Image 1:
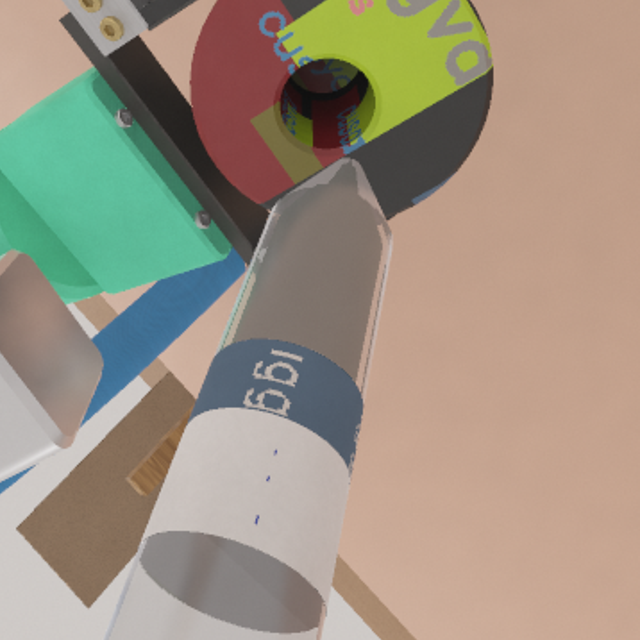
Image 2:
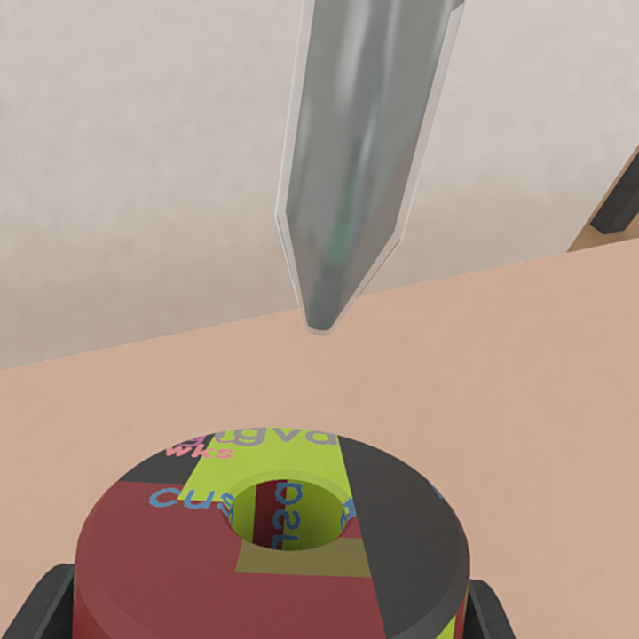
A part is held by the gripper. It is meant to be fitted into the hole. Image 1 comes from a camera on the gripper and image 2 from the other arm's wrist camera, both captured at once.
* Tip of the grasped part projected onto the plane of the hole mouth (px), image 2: (303, 498)
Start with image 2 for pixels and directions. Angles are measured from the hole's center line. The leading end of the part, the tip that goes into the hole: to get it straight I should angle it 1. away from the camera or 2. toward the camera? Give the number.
2
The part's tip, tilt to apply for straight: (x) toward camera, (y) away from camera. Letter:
x
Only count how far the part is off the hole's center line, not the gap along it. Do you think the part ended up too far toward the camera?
No
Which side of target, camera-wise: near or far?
Far.
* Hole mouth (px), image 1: (327, 106)
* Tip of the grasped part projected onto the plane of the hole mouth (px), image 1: (340, 112)
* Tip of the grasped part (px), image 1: (348, 169)
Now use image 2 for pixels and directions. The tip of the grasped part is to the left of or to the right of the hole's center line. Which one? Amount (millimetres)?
Right, 3 mm
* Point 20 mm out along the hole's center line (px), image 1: (330, 140)
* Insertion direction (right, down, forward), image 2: [-0.08, 0.99, 0.08]
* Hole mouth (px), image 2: (288, 503)
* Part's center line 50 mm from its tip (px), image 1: (277, 416)
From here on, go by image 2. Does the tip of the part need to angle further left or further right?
Further right
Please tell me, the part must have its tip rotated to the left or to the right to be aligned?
To the right.
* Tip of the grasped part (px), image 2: (318, 329)
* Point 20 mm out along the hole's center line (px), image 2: (298, 389)
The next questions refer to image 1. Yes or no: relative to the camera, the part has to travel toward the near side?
Yes
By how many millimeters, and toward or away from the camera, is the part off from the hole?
2 mm away from the camera.
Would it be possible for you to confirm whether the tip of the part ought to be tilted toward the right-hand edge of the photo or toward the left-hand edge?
It ought to be tilted toward the left-hand edge.
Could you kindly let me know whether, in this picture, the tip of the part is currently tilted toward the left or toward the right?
The tip is tilted toward the right.
